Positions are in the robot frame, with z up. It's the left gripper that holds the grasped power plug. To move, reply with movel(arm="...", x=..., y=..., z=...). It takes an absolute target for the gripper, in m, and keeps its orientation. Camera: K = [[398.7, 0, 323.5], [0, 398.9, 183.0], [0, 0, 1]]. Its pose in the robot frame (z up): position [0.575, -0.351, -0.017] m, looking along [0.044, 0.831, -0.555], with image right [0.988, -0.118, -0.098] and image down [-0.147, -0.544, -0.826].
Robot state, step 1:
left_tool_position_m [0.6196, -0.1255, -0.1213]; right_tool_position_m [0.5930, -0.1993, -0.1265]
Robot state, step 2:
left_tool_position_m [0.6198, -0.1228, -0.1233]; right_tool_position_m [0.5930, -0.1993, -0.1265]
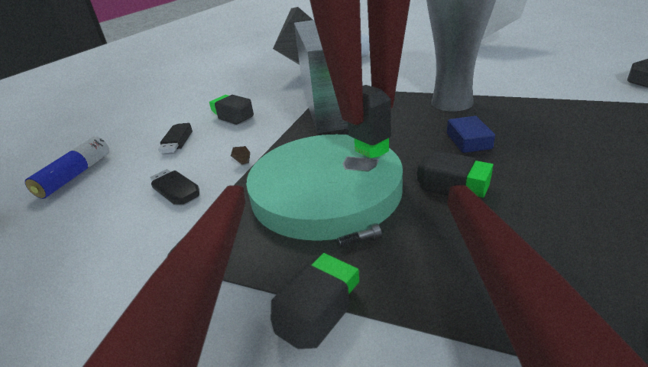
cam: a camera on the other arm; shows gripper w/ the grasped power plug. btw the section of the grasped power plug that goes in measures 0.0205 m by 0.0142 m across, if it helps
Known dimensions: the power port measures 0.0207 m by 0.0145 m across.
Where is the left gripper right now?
[0.6198, -0.1228, -0.1233]
